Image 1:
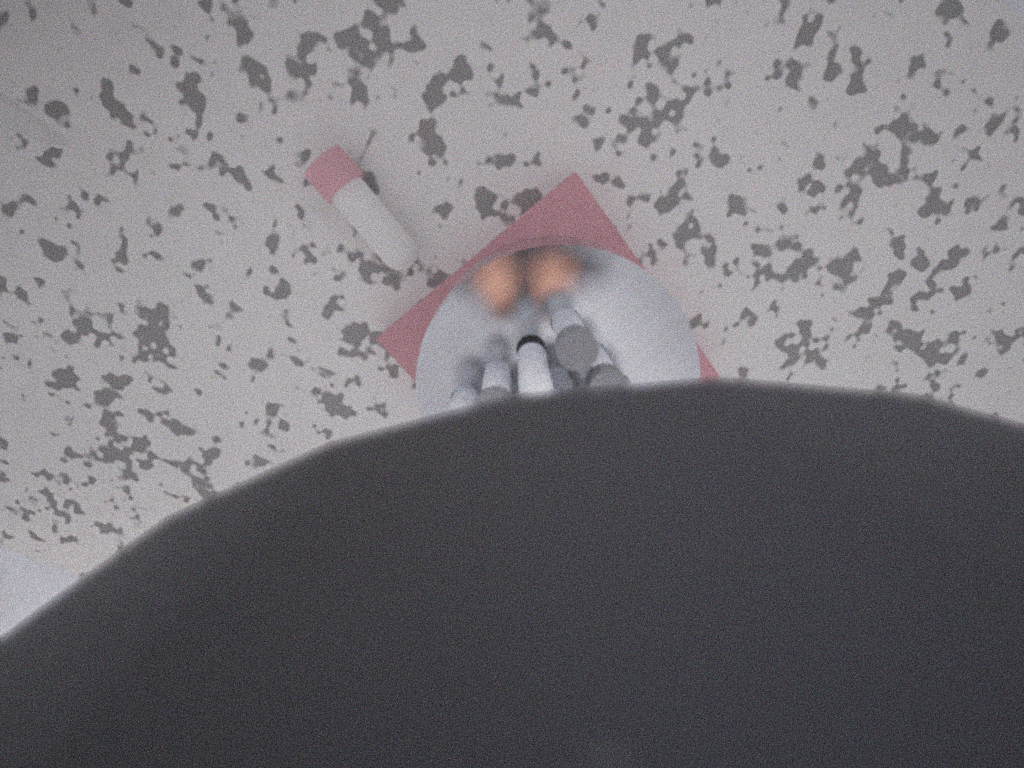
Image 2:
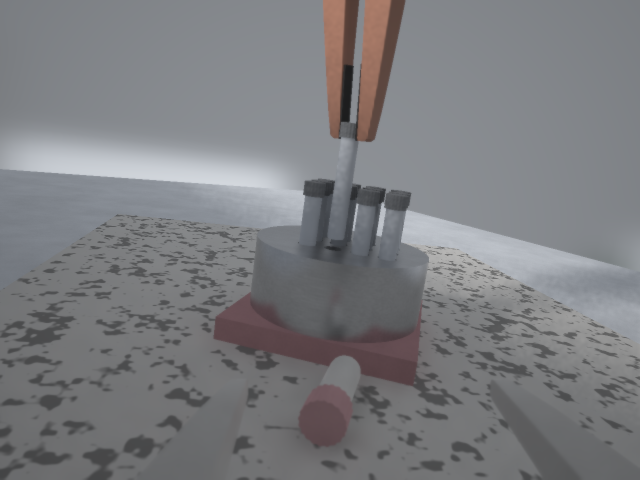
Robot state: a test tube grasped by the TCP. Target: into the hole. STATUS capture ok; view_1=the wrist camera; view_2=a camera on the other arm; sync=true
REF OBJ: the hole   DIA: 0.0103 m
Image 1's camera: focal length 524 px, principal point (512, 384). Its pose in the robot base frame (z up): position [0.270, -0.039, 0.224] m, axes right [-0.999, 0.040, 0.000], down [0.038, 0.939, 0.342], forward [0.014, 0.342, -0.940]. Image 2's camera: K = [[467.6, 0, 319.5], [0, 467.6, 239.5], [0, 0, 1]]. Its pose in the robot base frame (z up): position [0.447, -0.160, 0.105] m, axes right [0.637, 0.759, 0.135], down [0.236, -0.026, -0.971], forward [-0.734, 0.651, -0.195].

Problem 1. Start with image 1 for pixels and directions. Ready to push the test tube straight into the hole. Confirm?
No. Shift the test tube 0.0007 m closer to the camera. Then push it straight in.
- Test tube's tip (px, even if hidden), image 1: (531, 355)
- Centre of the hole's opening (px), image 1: (531, 348)
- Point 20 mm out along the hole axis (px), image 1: (533, 367)
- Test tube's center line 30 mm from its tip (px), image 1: (535, 386)
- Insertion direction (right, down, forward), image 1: [0.00, -0.34, 0.94]
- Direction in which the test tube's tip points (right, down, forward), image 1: [0.00, -0.34, 0.94]
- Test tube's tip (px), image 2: (335, 238)
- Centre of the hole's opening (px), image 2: (333, 248)
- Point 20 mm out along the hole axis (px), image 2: (338, 212)
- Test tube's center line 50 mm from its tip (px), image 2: (349, 145)
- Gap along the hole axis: 0.0057 m
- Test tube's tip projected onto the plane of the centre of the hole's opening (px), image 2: (334, 248)
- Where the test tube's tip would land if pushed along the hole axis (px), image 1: (531, 350)
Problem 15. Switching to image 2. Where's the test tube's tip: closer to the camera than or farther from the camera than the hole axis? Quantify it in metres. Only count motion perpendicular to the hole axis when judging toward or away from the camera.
Farther, 0.0005 m
